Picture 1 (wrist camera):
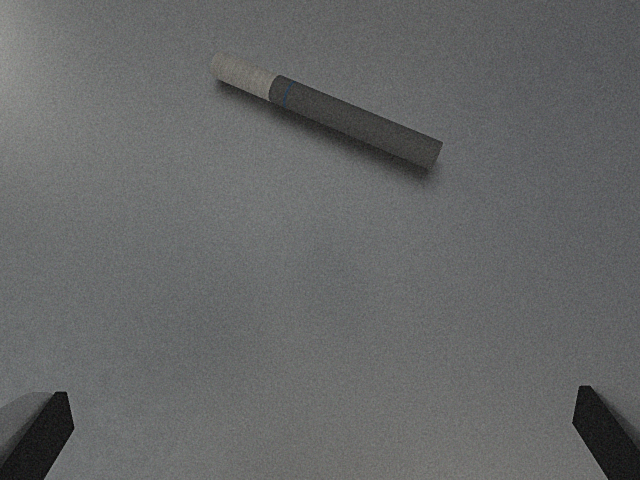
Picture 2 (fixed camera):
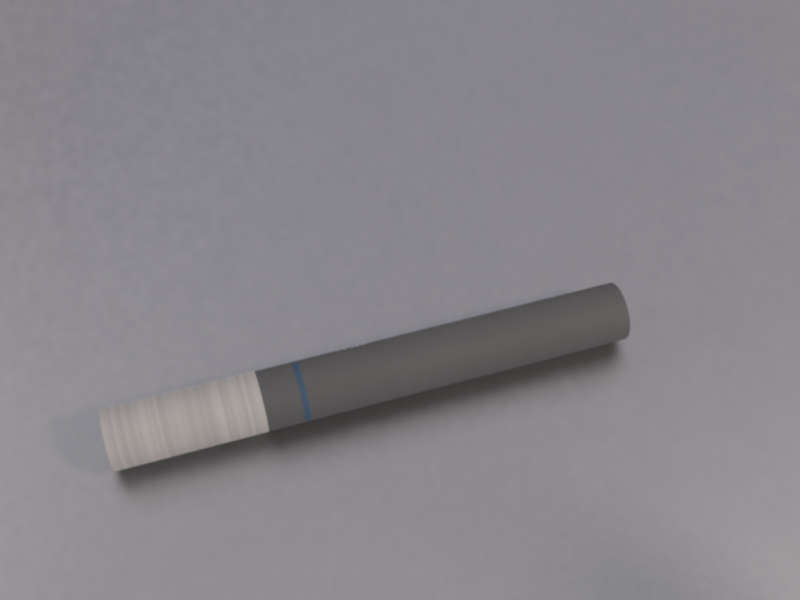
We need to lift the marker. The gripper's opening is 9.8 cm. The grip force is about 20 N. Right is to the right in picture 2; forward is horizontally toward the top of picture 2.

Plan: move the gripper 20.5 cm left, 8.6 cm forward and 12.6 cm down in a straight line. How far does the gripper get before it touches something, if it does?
About 24.2 cm
